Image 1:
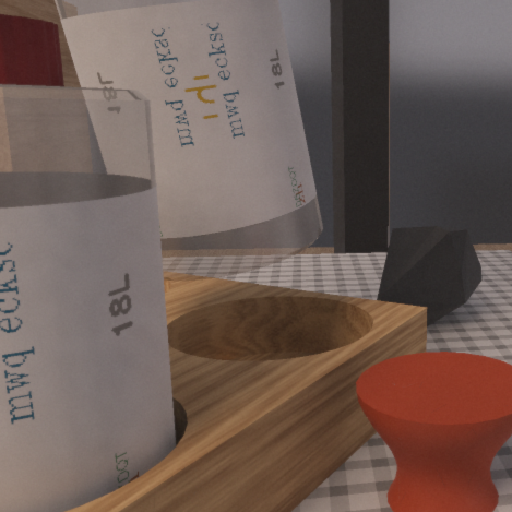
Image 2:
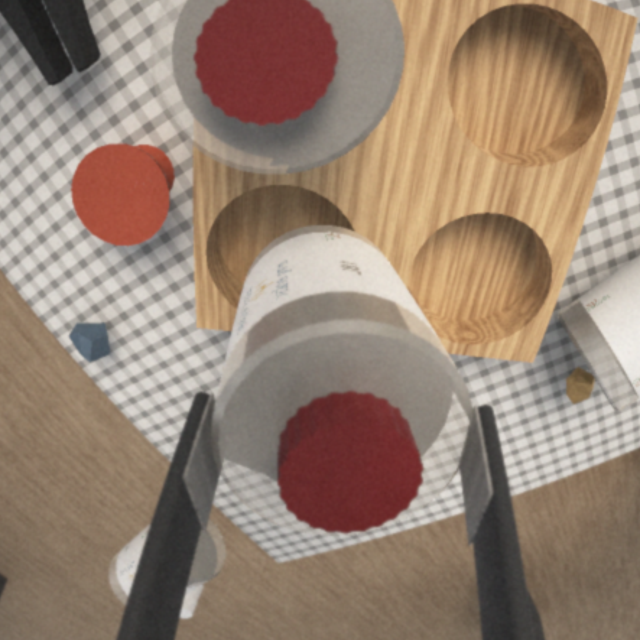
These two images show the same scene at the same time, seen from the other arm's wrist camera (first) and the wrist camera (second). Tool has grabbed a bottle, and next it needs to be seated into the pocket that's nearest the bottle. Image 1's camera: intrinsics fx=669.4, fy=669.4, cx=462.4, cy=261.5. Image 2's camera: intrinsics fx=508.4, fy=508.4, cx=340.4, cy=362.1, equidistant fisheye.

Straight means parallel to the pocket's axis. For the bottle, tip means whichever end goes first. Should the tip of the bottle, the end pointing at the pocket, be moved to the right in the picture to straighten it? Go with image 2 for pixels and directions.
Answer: Yes
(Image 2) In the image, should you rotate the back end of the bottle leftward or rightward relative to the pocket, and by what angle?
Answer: Leftward, 4°
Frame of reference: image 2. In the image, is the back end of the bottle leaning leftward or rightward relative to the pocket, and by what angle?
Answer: Rightward, 4°
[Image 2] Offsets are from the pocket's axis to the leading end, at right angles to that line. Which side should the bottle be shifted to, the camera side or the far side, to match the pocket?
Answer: The camera side, 3.7 mm.
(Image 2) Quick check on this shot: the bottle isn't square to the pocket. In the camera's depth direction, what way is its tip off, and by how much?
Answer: Away from the camera, 10°
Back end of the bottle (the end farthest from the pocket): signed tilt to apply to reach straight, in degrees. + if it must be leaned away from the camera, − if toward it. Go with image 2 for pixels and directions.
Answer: 10°
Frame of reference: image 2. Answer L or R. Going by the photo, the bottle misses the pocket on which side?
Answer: R
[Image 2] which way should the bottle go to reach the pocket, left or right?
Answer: left
